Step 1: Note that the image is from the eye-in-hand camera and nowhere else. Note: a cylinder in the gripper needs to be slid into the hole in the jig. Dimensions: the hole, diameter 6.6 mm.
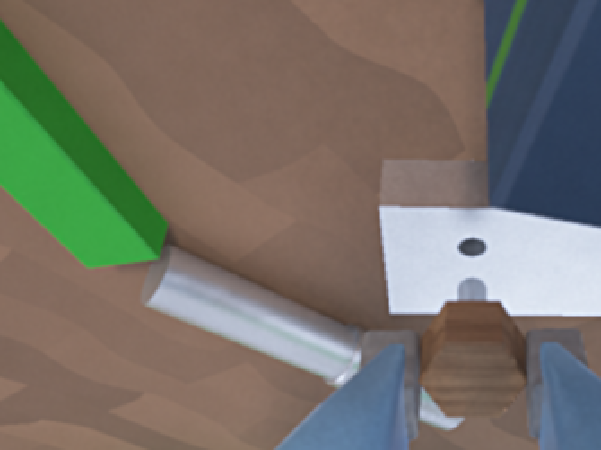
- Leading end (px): (472, 290)
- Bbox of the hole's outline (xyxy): [457, 237, 487, 256]
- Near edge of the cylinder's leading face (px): (472, 277)
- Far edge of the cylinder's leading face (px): (472, 302)
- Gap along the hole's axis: 10.6 mm
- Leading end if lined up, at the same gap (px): (472, 286)
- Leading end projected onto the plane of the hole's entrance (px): (472, 251)

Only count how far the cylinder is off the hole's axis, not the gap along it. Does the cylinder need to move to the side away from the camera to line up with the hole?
No

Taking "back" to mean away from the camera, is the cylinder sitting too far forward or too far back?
too far back

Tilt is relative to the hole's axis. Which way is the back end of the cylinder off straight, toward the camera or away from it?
Toward the camera, by 22°.

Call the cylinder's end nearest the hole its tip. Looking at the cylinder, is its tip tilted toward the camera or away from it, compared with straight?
away
